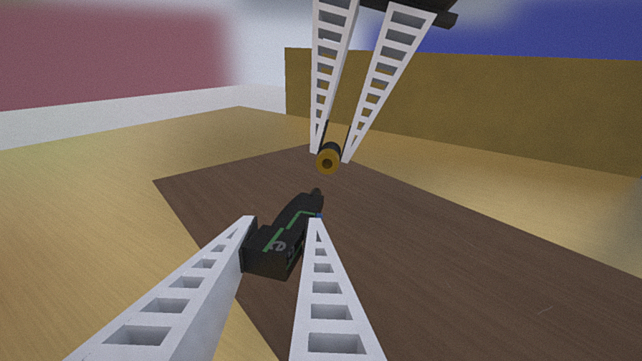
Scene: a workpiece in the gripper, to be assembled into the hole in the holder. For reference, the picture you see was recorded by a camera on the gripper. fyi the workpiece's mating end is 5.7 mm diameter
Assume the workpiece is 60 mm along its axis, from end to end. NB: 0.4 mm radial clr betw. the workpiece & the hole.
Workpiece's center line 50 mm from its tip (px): [276, 246]
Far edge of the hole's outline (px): [325, 168]
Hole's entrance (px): [327, 163]
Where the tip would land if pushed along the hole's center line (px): [322, 176]
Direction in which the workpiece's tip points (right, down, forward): [0.28, -0.37, 0.88]
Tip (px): [317, 191]
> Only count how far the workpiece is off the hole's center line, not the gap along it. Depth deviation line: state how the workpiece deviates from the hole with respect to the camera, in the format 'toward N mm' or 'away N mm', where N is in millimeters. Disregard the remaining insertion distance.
away 8.5 mm
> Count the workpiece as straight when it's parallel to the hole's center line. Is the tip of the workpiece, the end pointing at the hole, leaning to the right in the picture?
Yes
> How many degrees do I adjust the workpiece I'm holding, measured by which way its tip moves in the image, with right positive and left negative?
-9°
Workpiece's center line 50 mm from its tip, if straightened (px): [298, 250]
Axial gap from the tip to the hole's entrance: 21.5 mm
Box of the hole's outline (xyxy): [321, 158, 332, 168]
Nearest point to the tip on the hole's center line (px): [322, 177]
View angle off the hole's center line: 21°
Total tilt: 9°
